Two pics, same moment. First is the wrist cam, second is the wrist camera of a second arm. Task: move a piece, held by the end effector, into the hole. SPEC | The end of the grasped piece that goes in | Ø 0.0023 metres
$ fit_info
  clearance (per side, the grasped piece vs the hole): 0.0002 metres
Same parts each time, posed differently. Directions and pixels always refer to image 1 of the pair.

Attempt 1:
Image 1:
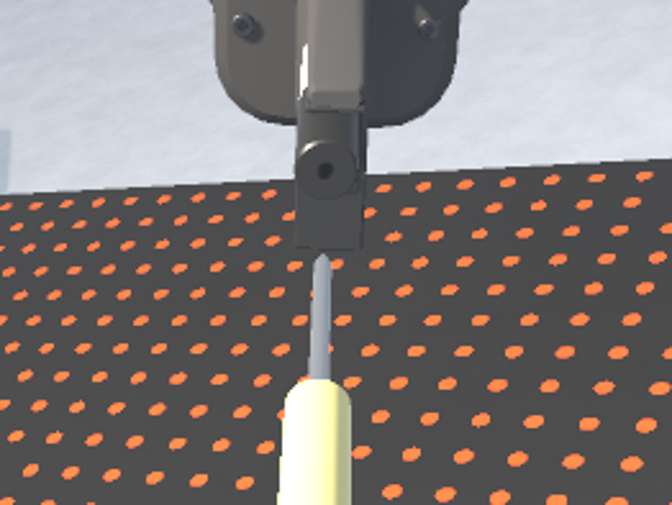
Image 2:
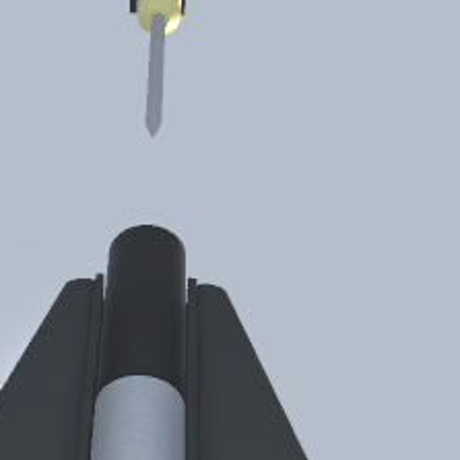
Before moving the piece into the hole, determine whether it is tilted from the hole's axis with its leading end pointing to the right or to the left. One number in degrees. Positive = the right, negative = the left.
0.0
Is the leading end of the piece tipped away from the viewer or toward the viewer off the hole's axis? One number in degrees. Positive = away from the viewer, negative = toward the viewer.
0.0
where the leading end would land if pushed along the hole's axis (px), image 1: [326, 171]

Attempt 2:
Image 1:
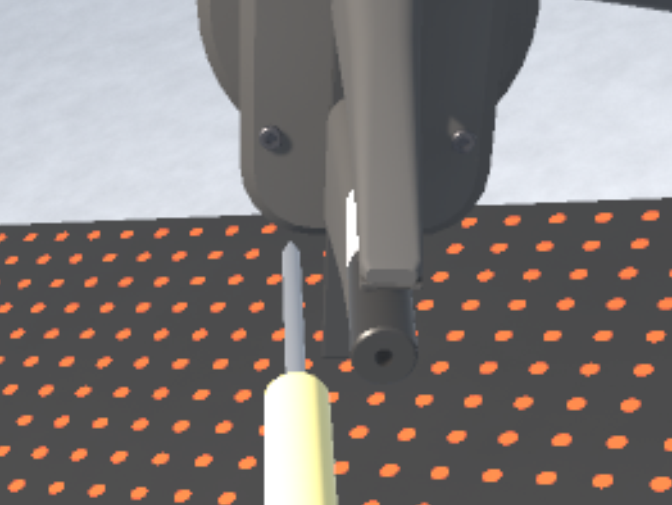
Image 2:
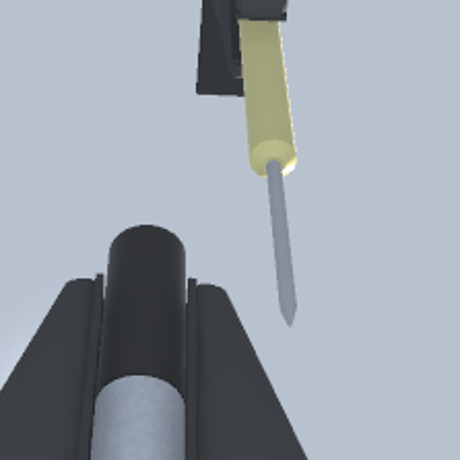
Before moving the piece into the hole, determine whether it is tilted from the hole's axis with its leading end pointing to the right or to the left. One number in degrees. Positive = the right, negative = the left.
-2.1
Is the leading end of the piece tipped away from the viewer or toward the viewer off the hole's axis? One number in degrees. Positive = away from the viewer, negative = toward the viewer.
-0.6
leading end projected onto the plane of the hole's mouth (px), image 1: [291, 230]
